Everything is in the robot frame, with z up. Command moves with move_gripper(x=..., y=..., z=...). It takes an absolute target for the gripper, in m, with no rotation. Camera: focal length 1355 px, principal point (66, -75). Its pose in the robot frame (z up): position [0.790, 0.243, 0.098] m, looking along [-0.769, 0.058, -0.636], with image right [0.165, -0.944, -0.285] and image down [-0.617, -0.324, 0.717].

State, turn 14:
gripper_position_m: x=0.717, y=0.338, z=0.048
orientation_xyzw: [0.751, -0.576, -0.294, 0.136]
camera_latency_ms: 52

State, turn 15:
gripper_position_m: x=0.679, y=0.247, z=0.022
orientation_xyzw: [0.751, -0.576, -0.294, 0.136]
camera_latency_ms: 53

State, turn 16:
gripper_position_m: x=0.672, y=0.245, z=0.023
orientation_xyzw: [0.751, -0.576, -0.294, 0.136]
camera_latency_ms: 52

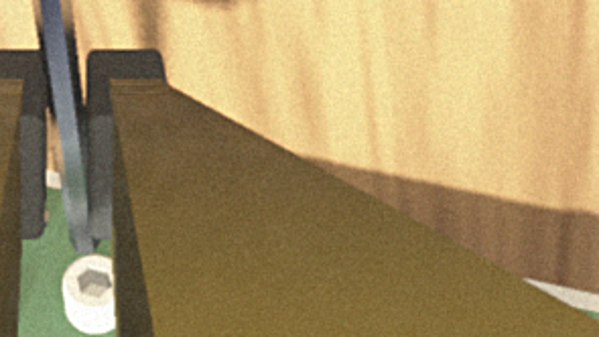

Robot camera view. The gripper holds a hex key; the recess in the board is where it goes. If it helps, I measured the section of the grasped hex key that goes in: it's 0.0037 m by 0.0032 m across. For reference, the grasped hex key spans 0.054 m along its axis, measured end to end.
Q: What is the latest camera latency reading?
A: 52 ms

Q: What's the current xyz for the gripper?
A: x=0.672, y=0.245, z=0.023
